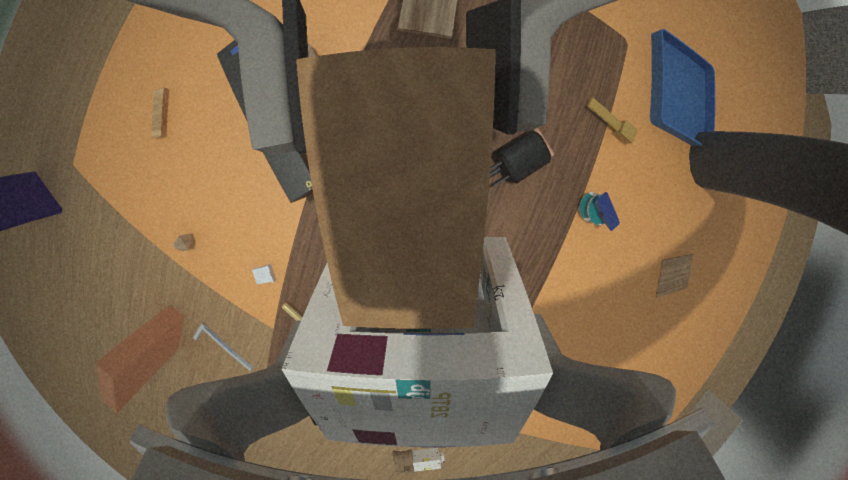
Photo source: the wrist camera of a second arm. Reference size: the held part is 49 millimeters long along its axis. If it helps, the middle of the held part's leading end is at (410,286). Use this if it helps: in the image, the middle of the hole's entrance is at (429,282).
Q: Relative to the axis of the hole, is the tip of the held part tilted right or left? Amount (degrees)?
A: 0°
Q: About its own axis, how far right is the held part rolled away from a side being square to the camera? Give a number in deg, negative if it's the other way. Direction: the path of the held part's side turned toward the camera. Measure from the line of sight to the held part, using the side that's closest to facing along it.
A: -5
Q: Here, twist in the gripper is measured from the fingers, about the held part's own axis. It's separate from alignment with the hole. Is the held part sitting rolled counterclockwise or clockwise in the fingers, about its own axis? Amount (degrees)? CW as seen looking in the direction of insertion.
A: 17° clockwise
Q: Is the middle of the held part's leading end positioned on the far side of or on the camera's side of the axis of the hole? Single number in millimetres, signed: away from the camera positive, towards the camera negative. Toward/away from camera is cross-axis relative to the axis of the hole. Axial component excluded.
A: -1.4
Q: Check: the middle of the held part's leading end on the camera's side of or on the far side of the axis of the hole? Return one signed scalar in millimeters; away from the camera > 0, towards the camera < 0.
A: -1.4
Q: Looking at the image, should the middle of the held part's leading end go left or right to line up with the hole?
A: right
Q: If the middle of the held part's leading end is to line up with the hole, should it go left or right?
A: right
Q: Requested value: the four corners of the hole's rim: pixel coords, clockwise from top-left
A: (375,247), (483,247), (503,328), (354,328)
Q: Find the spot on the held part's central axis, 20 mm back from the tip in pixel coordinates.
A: (406,207)
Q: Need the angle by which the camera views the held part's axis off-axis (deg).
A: 50
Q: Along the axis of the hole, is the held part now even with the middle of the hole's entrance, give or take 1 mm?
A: yes
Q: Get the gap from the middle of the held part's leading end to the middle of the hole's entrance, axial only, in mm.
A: 0.2
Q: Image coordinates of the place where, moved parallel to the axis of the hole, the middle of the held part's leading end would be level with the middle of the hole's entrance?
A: (410,286)
